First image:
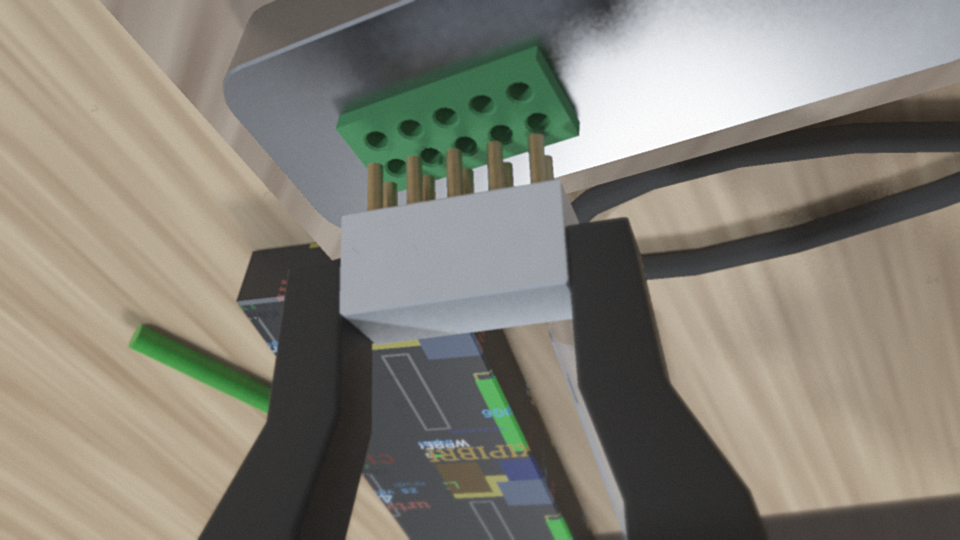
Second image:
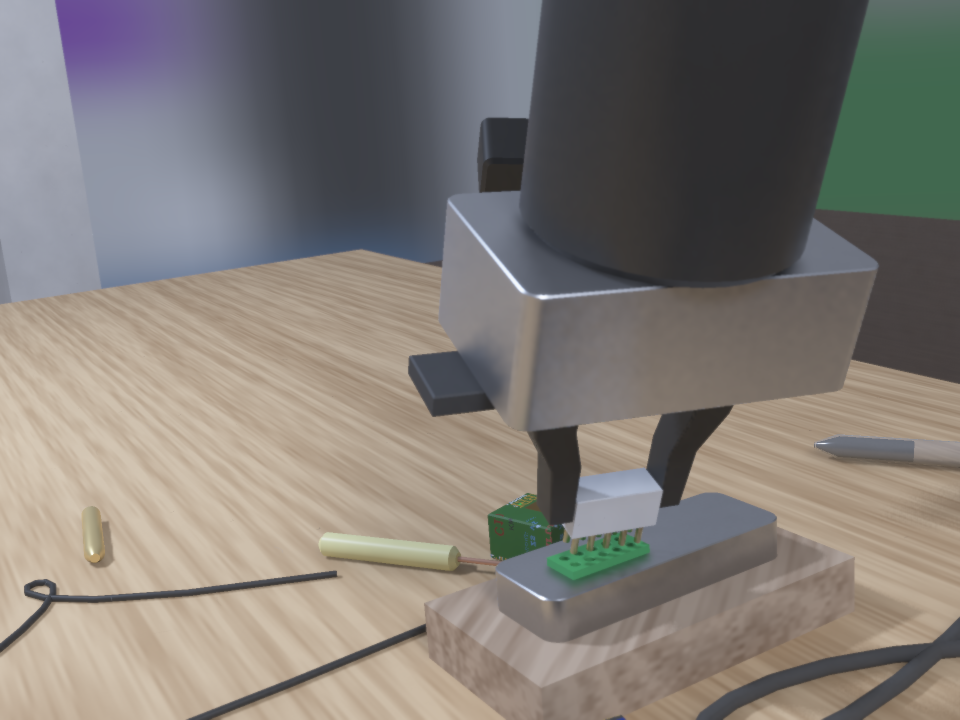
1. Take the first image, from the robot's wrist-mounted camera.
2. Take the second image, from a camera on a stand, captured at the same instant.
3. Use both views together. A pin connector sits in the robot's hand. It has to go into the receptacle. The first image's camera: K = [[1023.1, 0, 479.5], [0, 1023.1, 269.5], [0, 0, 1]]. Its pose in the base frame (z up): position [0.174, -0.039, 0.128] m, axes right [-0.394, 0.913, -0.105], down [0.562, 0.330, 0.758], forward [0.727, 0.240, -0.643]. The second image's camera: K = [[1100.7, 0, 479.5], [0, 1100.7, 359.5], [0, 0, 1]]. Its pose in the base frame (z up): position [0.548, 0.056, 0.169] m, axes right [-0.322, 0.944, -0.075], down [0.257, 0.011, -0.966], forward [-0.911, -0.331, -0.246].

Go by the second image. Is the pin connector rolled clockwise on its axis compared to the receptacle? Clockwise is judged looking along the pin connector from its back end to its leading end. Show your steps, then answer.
Across its leading end, its midline runs from (566,546) to (635,535)
Matched to the receptacle, that would run from (571,551) to (631,530)
So it's rolled about 12° clockwise
So: Yes
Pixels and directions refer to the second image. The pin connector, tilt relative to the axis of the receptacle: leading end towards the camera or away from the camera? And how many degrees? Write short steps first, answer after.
If it were straight, the pin connector would be seen about 66° from end-on
It's seen about 52° from end-on
Its back end leans 66 - 52 = 14° towards the camera, so its leading end points away from the camera
So: Away, 14°
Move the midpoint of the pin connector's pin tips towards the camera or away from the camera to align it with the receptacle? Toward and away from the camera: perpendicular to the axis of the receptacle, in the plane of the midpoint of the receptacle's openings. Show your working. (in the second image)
The second image: leading end at (601,540), receptacle at (598,551)
The first image: leading end at (460,162), receptacle at (456,132)
Let g be the gap along the axis, d the offset away from the second image's camera, and s the offset to the right in the second image
s ≈ 1.2 mm
In the second image it looks 2.9 mm out along the axis: 0.91 g + 0.41 d = 2.9
In the first image it looks 3.5 mm out along the axis: 0.68 g - 0.74 d + 0.01 s = 3.5
Solving: g = 3.8 mm, d = -1.3 mm
So: Away
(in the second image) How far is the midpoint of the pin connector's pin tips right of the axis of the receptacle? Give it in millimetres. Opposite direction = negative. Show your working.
Leading end at (601,540), receptacle at (598,551)
Gap along the axis ≈ 3.8 mm
Pushed straight in, it lands at (602,552)
Its miss has a component of 4.0 px right
Scale that way ≈ 3.45 px/mm
Offset = 4.0 / 3.45 = 1.2 mm
So: 1.2
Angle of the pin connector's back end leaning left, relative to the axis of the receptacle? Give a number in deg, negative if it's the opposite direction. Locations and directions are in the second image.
-10
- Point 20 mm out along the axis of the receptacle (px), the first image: (434,252)
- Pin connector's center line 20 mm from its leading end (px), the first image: (465,313)
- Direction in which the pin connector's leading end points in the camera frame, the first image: [-0.04, -0.91, 0.40]
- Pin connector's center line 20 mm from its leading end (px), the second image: (612,485)
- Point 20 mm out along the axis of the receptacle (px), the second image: (595,486)
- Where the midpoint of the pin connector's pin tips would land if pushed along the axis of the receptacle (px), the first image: (463,141)
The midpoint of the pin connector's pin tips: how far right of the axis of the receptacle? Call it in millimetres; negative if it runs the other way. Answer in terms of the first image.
1.1
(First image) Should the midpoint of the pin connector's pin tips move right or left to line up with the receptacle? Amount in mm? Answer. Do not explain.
Left, 1.1 mm
